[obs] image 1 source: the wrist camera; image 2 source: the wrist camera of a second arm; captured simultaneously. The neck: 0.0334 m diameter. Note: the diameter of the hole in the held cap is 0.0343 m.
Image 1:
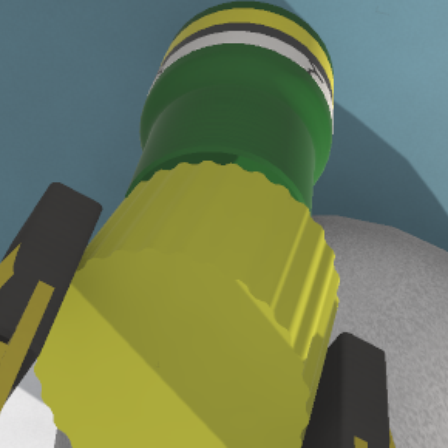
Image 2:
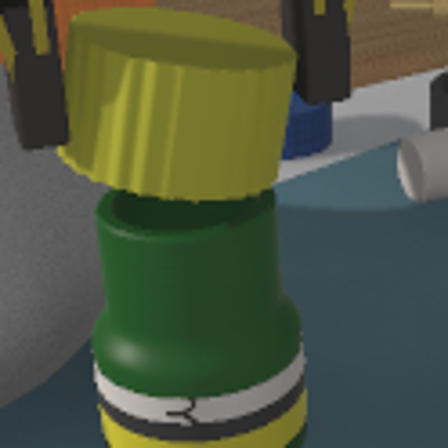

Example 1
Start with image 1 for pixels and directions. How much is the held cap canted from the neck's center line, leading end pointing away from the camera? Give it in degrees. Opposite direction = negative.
+5

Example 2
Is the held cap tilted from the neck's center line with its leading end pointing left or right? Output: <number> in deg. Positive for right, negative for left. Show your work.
Leading end at (220, 272)
20 mm back along its center line: (173, 367)
If it were straight, that would be at (198, 385)
The difference has a component of 27.8 px left
At about 7.19 px/mm, that's 27.8 / 7.19 = 3.9 mm
Its tail end leans asin(3.9 / 20) = 11° that way, so its leading end points right
Answer: +11
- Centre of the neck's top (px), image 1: (215, 228)
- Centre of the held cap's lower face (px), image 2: (168, 158)
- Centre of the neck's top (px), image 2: (185, 199)
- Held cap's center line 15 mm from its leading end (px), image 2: (178, 77)
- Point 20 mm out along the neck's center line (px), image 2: (175, 94)
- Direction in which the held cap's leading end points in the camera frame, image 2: [-0.14, 0.93, 0.34]
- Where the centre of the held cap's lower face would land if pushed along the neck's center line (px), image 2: (172, 202)
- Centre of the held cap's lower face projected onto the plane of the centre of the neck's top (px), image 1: (228, 233)
